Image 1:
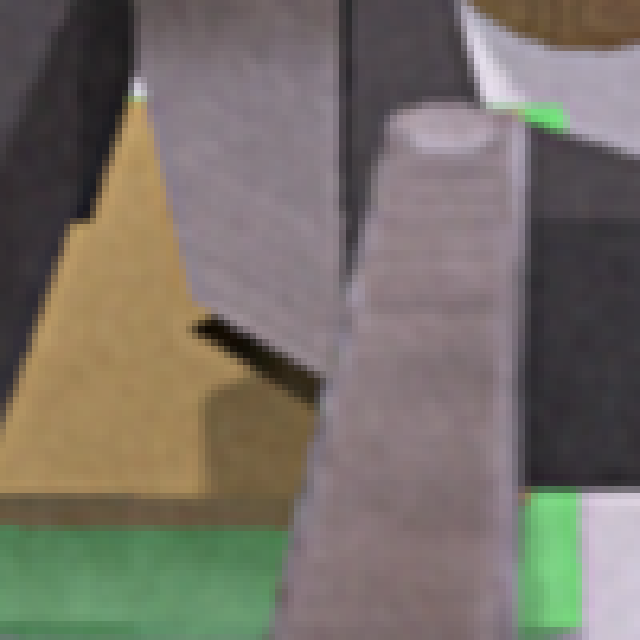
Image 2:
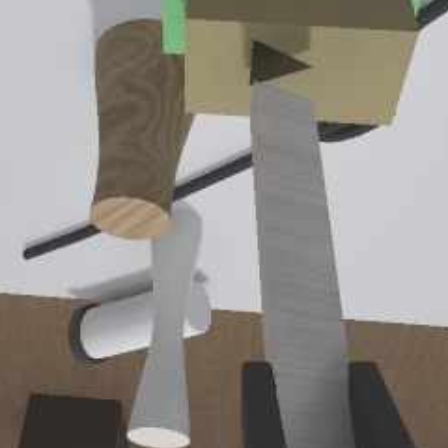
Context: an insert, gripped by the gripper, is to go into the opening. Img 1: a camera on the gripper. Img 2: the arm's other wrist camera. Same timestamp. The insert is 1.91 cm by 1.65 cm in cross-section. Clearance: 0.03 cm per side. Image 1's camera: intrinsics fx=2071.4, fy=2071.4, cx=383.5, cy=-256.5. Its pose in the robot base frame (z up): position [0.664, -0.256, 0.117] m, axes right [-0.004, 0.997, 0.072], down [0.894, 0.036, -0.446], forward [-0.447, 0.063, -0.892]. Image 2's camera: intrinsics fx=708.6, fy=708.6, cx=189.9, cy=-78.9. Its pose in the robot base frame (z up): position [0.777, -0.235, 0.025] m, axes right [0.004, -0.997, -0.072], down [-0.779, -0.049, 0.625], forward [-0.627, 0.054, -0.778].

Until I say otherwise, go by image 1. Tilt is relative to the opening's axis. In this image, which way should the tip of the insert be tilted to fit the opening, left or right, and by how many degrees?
Left, 4.1 degrees
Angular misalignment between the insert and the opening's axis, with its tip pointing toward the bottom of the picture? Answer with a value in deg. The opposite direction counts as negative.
7.0
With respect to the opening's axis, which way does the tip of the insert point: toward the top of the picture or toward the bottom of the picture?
Down
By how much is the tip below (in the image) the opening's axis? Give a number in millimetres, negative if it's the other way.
-1
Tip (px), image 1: [301, 299]
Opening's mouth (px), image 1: [296, 331]
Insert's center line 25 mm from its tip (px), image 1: [291, 207]
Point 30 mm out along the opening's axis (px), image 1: [308, 268]
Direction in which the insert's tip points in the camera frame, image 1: [0.00, 0.55, 0.83]
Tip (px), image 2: [272, 99]
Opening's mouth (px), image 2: [271, 64]
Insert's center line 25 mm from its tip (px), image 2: [280, 191]
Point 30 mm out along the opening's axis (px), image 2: [274, 159]
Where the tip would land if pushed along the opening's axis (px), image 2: [271, 66]
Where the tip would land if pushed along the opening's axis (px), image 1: [297, 321]
